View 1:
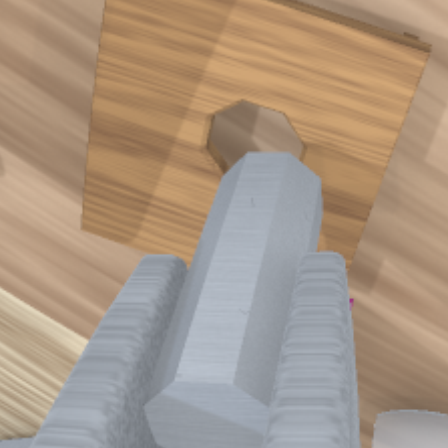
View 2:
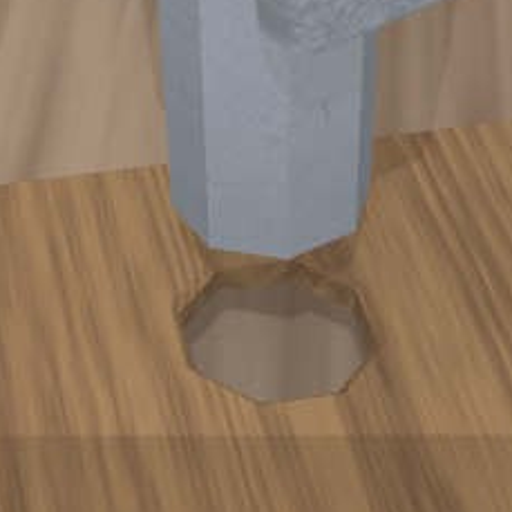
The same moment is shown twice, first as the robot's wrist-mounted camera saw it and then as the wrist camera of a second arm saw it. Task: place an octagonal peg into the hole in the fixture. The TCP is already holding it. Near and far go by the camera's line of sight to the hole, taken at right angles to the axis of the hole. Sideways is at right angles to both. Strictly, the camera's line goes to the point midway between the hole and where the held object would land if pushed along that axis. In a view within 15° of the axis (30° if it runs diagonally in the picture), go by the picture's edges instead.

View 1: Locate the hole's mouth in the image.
(252, 149)
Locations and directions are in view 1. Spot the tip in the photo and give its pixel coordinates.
(272, 195)
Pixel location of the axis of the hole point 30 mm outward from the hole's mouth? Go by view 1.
(209, 244)
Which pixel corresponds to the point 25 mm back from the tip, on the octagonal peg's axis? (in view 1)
(250, 281)
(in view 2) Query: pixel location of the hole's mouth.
(277, 322)
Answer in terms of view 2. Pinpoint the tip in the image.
(271, 193)
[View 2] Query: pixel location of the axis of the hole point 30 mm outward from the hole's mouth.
(298, 89)
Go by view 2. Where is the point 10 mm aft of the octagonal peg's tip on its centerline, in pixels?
(270, 111)
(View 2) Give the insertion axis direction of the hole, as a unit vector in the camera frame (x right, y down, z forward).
[0.02, 0.66, 0.75]
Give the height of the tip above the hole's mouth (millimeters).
11 mm
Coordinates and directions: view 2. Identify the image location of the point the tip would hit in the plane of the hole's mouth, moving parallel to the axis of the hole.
(264, 273)
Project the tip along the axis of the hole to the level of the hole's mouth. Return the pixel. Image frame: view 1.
(285, 161)
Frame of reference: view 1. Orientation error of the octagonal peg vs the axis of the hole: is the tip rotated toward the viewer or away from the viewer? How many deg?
away, 3°
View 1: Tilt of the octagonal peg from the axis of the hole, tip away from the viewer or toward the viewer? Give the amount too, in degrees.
away, 3°
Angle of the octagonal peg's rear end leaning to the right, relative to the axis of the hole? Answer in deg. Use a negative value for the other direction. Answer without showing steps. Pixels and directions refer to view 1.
3
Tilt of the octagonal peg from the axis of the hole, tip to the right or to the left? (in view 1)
left
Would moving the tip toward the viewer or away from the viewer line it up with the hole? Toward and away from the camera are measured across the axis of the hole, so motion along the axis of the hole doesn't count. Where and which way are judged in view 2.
toward
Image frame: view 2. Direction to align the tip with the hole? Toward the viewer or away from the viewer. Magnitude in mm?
toward, 7 mm
